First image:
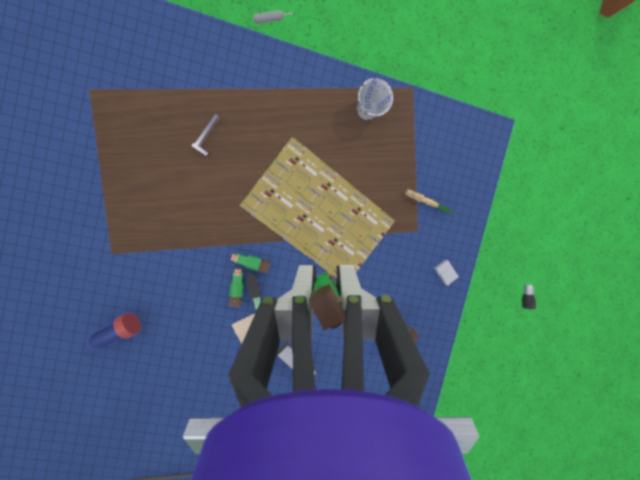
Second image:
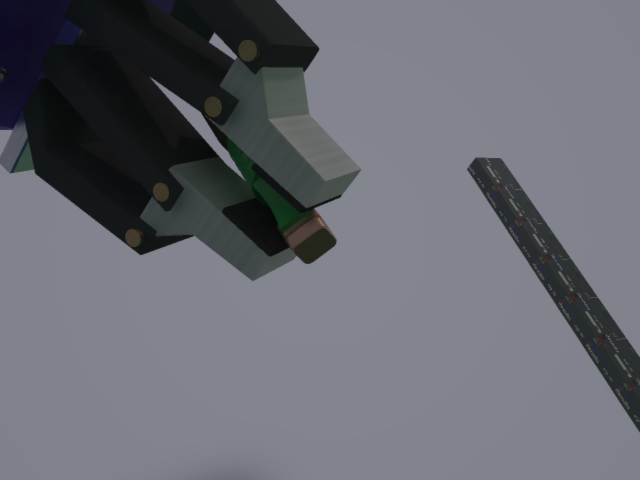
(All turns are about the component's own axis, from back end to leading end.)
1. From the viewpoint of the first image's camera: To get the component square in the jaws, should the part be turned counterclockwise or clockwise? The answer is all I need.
clockwise
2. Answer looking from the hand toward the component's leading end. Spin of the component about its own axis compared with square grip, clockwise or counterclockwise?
counterclockwise
